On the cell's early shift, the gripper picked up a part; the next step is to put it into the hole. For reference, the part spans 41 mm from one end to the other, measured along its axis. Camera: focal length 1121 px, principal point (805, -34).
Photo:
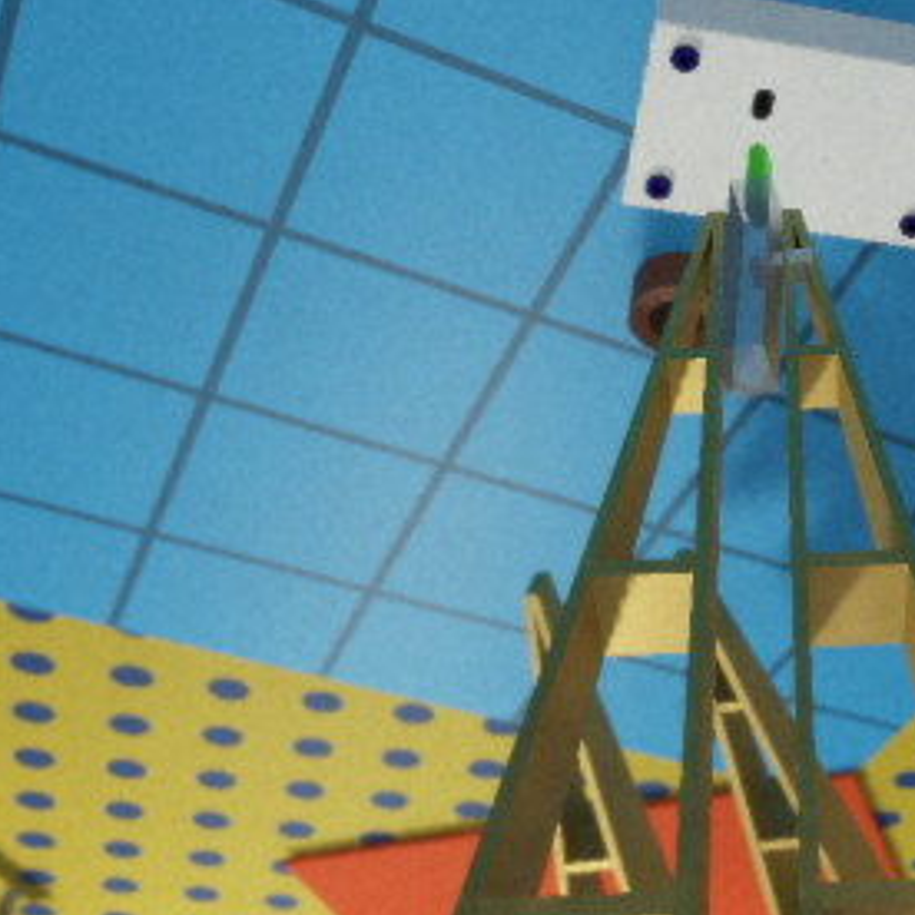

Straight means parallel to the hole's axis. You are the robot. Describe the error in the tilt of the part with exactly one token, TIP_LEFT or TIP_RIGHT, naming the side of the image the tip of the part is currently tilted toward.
TIP_RIGHT
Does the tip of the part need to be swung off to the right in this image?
No.
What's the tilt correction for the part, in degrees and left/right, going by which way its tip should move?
2° left
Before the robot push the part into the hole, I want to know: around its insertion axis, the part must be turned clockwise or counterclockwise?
Clockwise
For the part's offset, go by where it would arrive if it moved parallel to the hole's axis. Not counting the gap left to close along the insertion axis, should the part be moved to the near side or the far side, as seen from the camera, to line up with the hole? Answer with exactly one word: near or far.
near
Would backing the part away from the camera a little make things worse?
Yes
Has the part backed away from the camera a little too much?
Yes
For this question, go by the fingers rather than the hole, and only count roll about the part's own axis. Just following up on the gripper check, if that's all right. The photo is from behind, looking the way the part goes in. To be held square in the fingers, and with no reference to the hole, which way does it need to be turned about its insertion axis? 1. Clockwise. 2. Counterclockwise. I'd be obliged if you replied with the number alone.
1
